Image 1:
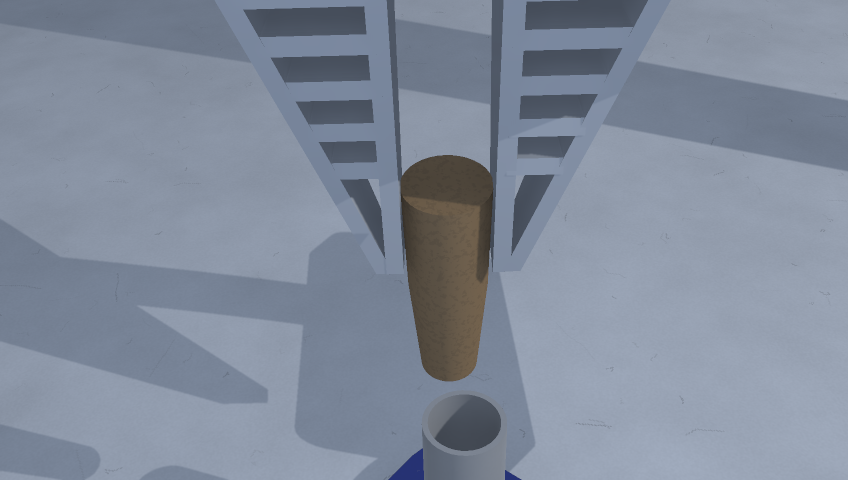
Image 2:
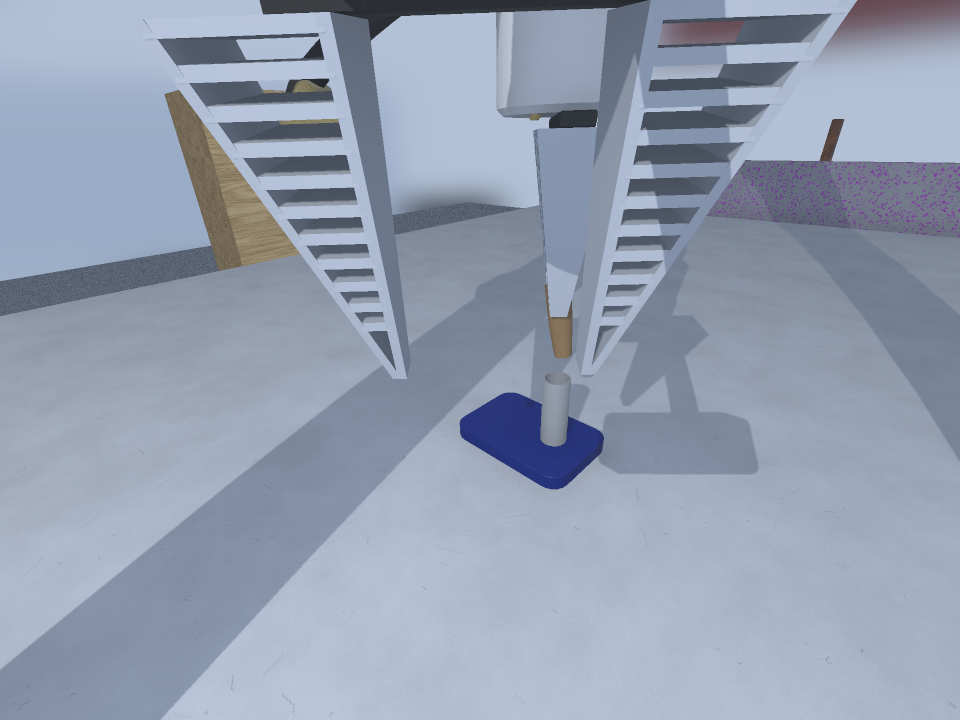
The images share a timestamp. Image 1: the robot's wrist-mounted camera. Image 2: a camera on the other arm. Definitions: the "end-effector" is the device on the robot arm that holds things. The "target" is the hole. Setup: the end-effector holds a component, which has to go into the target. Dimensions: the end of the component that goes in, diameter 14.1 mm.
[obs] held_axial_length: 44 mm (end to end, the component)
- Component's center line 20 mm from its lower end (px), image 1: (448,289)
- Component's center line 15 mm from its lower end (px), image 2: (561,332)
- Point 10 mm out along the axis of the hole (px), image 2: (558,363)
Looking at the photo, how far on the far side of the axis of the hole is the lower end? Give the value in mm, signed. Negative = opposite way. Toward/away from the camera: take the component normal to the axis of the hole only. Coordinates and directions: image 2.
3
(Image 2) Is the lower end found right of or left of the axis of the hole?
Right
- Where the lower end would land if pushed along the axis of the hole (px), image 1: (449,411)
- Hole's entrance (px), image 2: (557,378)
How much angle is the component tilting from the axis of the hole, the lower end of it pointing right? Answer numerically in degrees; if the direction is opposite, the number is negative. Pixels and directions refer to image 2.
7
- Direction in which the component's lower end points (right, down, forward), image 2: [0.15, 0.88, 0.44]
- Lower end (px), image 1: (449,359)
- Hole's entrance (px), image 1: (464,421)
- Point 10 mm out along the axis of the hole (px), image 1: (464,387)
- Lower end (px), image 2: (562,354)
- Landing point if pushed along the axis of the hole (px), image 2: (561,375)
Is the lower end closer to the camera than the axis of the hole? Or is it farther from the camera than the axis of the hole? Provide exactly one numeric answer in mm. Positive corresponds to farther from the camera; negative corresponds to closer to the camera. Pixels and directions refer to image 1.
3
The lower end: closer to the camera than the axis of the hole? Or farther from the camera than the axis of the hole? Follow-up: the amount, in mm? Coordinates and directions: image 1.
3 mm farther
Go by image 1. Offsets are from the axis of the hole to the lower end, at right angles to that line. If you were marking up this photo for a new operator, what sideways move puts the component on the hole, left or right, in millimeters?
Right, 3 mm
